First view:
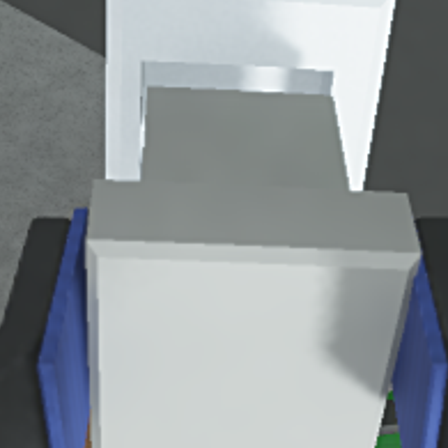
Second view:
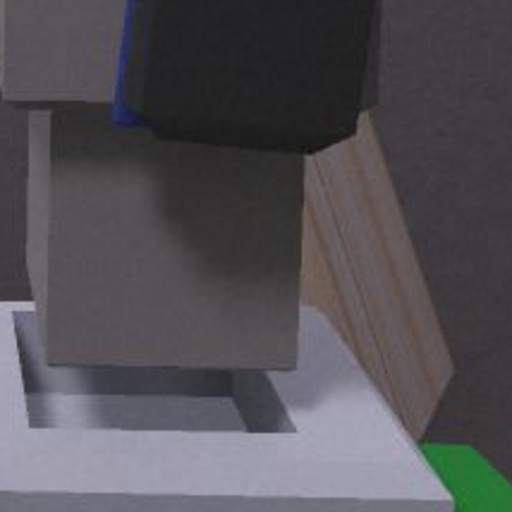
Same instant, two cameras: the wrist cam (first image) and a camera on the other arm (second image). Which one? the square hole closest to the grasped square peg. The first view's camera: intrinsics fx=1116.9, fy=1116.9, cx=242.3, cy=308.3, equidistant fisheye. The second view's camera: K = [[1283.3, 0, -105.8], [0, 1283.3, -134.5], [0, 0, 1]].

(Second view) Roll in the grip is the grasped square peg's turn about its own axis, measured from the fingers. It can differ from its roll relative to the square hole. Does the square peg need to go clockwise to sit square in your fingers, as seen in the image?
No
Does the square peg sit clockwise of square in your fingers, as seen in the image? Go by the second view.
Yes
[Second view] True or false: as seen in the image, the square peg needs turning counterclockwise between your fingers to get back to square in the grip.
True
